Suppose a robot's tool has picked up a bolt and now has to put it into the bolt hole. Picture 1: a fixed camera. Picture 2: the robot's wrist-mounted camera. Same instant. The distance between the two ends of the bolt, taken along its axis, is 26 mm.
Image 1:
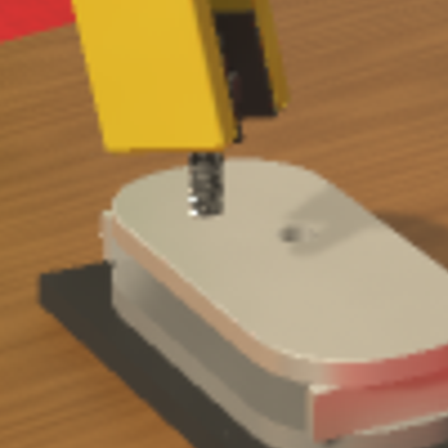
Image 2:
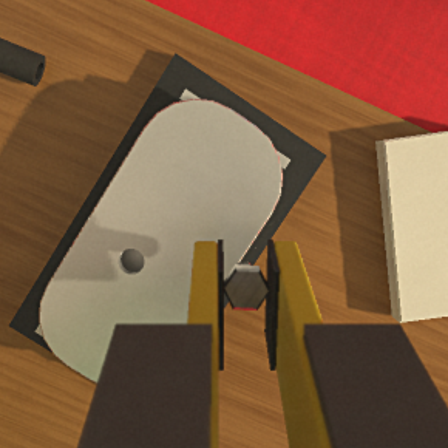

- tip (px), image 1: (205, 212)
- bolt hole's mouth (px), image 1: (296, 234)
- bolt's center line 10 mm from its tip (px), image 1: (206, 157)
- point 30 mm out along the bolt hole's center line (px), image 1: (297, 77)
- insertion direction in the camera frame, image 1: [0.00, 0.91, 0.41]
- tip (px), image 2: (243, 272)
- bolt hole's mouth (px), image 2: (131, 261)
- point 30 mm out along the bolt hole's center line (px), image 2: (114, 278)
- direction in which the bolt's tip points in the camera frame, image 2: [0.01, -0.18, 0.98]
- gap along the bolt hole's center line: 0.0162 m
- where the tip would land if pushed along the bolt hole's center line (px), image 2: (241, 263)
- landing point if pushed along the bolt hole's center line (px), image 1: (206, 298)
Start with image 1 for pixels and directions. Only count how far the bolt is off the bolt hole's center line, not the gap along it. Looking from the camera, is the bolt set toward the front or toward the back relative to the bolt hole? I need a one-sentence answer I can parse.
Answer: It is set toward the front.
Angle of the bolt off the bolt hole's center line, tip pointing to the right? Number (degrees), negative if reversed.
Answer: 0
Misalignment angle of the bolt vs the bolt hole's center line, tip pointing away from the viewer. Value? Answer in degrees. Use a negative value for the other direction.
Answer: -1
